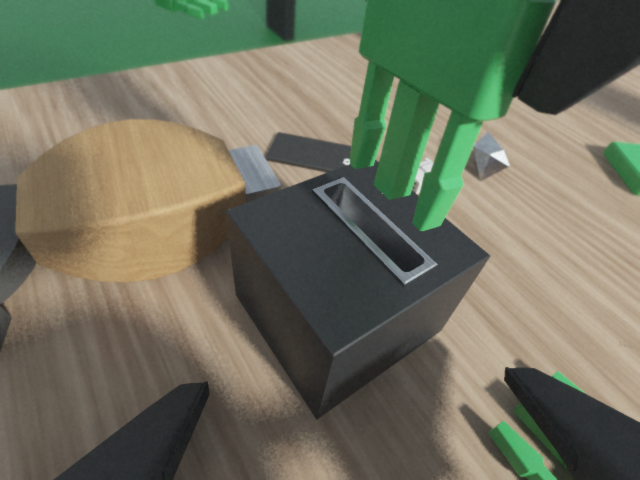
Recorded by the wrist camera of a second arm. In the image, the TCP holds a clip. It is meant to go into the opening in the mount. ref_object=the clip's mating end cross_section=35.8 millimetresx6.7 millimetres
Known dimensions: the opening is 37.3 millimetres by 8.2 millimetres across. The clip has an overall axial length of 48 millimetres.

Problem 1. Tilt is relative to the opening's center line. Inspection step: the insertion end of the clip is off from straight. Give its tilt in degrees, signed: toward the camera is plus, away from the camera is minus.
7°
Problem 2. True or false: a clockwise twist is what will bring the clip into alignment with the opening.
False
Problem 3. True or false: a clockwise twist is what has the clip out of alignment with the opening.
True
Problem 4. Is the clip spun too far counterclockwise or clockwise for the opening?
Clockwise
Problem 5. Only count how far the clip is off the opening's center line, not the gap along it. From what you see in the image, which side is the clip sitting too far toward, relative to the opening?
The right
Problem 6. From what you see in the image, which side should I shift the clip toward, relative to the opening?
The left
